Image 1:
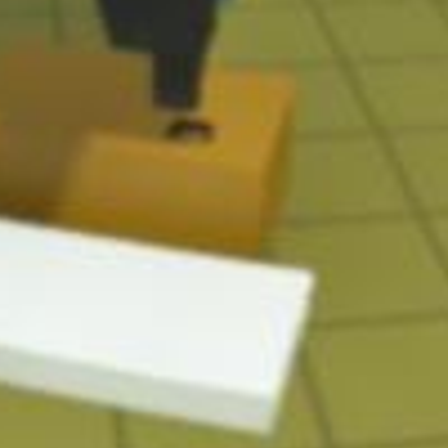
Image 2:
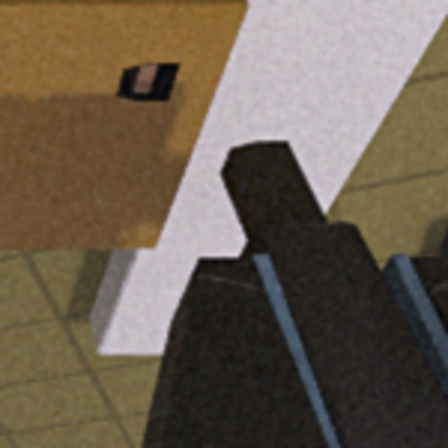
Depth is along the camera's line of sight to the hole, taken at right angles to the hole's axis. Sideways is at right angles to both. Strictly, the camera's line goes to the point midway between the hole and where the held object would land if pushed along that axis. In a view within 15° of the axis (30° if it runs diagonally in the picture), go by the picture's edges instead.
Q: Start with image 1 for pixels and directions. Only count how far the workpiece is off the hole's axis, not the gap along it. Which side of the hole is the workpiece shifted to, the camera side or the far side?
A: The camera side, 10.3 mm.
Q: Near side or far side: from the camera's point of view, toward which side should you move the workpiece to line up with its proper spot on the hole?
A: Far side
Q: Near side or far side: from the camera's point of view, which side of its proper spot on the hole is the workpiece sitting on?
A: Near side
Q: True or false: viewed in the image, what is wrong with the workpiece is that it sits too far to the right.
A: False
